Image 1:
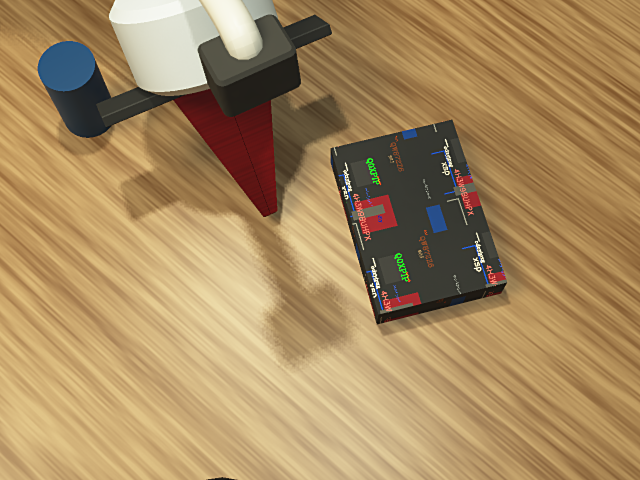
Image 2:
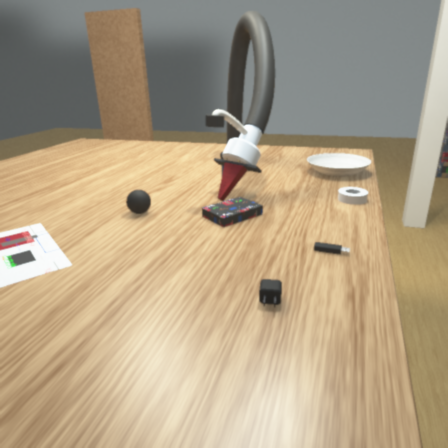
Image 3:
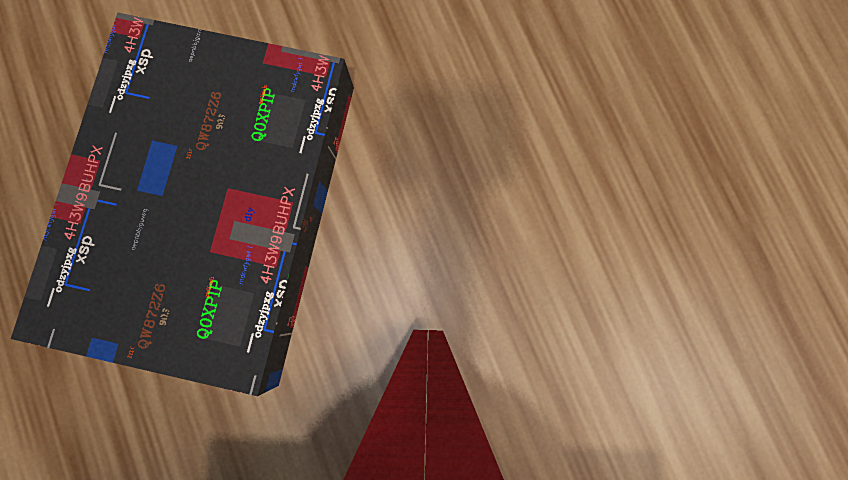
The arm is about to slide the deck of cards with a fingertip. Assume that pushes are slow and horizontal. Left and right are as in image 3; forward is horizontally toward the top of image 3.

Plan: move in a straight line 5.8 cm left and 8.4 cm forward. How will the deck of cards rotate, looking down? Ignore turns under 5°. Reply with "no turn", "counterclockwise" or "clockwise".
counterclockwise

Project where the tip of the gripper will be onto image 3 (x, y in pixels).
[244, 75]

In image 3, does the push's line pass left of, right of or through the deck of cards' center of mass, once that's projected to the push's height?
Right of it
